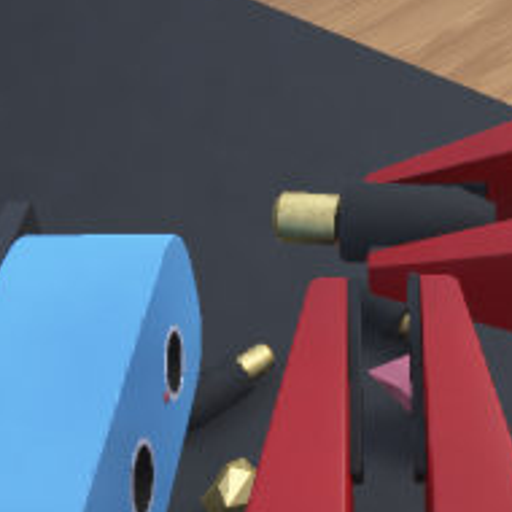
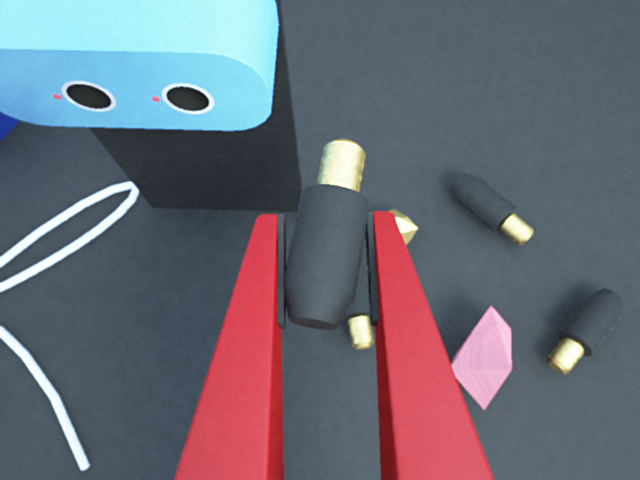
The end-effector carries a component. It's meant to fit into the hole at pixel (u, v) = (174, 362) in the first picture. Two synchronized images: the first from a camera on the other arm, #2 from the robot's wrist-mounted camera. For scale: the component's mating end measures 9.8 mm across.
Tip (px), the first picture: [276, 216]
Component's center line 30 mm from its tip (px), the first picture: [428, 227]
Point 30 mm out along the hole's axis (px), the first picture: [352, 361]
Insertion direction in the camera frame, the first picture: [-1.00, 0.01, 0.05]
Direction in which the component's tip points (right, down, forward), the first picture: [-0.99, -0.08, 0.15]
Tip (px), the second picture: [345, 147]
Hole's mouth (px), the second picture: [188, 99]
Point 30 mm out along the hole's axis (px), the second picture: [171, 209]
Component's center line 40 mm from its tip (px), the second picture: [314, 311]
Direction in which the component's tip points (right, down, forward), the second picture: [0.17, -0.92, 0.34]
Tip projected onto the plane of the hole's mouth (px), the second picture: [346, 99]
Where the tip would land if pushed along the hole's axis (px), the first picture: [210, 217]
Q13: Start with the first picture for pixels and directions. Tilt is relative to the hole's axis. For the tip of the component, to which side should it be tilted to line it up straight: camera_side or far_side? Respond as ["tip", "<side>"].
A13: ["tip", "camera_side"]
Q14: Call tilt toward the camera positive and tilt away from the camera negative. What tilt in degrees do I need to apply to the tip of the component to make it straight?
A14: +6°
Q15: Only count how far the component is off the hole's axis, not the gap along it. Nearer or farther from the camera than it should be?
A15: farther
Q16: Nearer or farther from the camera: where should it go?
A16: nearer
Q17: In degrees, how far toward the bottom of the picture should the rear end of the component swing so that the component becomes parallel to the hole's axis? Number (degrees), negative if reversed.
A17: -5
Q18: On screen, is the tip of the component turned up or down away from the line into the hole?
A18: up
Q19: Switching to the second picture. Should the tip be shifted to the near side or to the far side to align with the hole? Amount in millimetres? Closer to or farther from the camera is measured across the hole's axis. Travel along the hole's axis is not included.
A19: Far side, 7.8 mm
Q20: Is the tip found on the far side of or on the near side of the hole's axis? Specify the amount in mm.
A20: Near side, 7.8 mm
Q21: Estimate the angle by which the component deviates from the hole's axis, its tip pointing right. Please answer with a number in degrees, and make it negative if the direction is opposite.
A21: 8
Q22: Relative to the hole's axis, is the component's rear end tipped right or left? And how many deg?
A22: Left, 8°
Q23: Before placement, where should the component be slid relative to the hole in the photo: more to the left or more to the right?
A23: It should be slid more to the left.
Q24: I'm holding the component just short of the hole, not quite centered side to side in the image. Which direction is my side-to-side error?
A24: Rightward.
